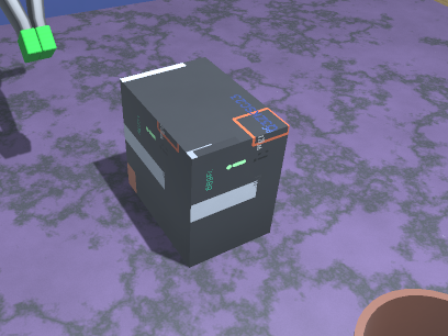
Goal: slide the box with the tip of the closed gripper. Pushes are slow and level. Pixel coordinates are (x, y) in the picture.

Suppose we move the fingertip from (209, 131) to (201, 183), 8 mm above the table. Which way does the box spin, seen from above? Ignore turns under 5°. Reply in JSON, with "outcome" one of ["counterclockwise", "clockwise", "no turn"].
{"outcome": "counterclockwise"}
